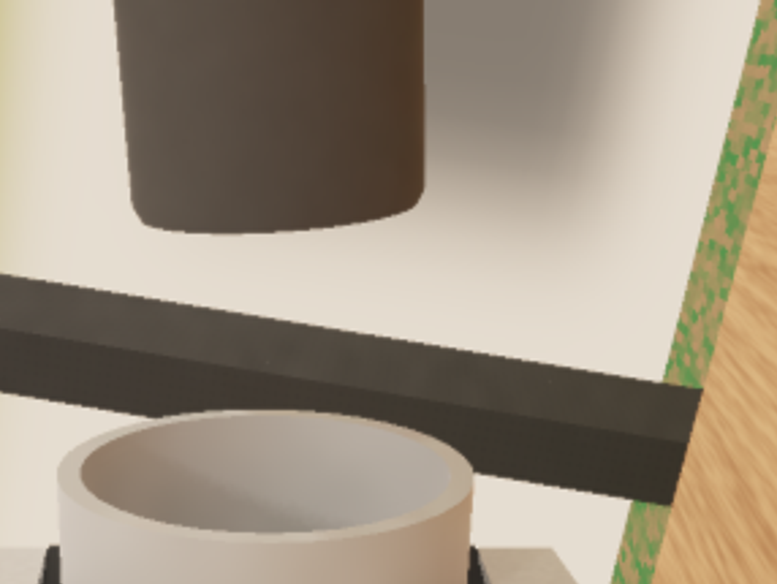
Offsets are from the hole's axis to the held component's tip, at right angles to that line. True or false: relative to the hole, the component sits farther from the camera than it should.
True
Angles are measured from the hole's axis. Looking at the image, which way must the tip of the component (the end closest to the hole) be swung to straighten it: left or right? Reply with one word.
left
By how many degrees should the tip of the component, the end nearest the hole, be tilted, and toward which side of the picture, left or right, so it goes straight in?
4° to the left
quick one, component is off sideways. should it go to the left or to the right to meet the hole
to the left
